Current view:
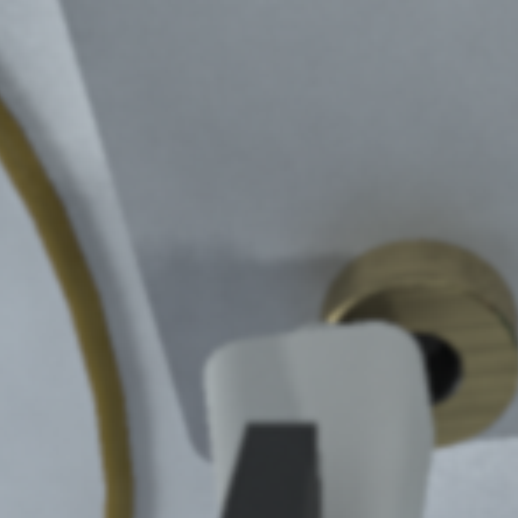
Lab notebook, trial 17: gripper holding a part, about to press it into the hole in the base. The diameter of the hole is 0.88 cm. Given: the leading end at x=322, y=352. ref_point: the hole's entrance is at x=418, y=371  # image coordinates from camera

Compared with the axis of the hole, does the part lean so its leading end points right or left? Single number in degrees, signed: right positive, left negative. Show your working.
Leading end at x=322, y=352
10 mm back along its center line: x=321, y=413
If it were straight, that would be at x=316, y=411
The difference has a component of 5.6 px right
At about 10.65 px/mm, that's 5.6 / 10.65 = 0.5 mm
Its back end leans asin(0.5 / 10) = 3° that way, so its leading end points left
=> -3
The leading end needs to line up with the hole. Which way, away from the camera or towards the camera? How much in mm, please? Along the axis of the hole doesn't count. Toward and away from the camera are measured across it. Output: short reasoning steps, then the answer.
Leading end at x=322, y=352, hole at x=418, y=371
Gap along the axis ≈ 2.6 mm
Pushed straight in, it lands at x=324, y=337
Its miss has a component of 26.8 px towards the camera
Scale that way ≈ 8.24 px/mm
Offset = 26.8 / 8.24 = 3.3 mm
=> 3.3 mm away
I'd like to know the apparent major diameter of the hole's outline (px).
85
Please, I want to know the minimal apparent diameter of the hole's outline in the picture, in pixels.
71
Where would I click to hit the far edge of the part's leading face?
x=321, y=383
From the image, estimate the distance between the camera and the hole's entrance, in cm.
14.8 cm
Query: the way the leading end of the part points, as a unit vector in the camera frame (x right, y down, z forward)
[-0.03, -0.67, 0.74]
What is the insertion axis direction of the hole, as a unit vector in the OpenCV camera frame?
[0.02, -0.65, 0.76]
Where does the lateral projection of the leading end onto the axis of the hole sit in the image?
x=417, y=385
